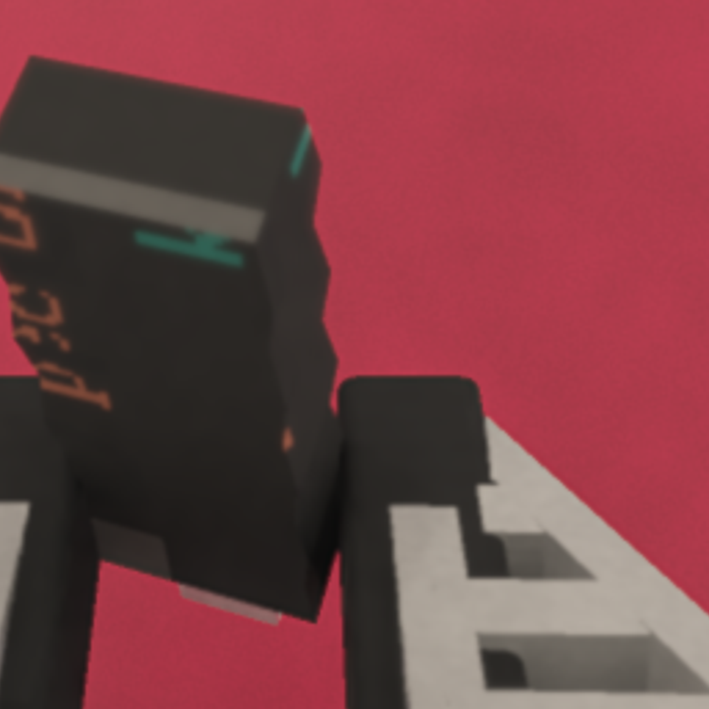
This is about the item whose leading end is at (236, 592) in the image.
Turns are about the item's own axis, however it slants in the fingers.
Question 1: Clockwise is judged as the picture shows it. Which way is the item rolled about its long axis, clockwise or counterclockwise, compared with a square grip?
Clockwise

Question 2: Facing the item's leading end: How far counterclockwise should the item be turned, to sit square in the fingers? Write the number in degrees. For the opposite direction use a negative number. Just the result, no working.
-17

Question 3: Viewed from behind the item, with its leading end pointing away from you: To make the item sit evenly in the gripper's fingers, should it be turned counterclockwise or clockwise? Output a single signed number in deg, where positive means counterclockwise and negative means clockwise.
17

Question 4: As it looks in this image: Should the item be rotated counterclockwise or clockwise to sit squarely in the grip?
Counterclockwise

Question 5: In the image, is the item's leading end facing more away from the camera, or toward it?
Away
